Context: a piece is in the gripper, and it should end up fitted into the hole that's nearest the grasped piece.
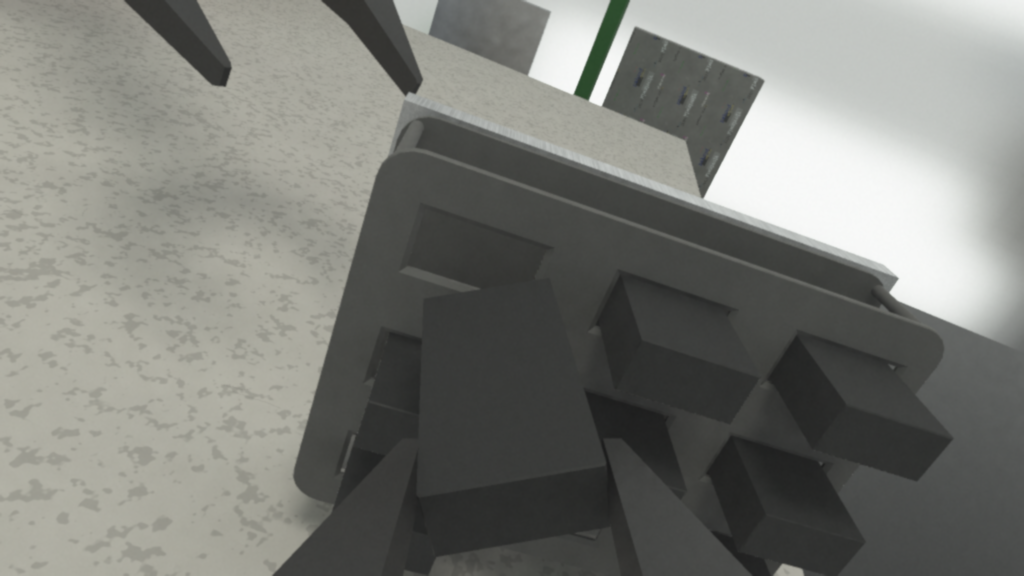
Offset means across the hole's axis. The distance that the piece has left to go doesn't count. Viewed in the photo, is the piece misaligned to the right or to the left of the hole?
Right
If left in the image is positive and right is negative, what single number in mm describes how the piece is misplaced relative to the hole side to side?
-6.1 mm
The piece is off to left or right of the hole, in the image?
Right
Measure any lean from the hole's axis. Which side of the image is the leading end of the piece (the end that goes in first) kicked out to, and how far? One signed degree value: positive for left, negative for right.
5.7°
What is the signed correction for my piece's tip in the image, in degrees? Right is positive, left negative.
5.7°
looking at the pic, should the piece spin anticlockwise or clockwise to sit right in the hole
clockwise
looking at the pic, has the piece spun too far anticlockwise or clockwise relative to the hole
anticlockwise
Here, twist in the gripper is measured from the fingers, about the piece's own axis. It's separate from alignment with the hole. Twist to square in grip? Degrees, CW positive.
+7.7°
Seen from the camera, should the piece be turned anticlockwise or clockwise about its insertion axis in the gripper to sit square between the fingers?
Clockwise
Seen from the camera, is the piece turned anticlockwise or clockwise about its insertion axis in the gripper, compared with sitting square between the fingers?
Anticlockwise
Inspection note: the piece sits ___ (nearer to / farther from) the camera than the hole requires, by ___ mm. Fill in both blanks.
Farther from, 9.5 mm
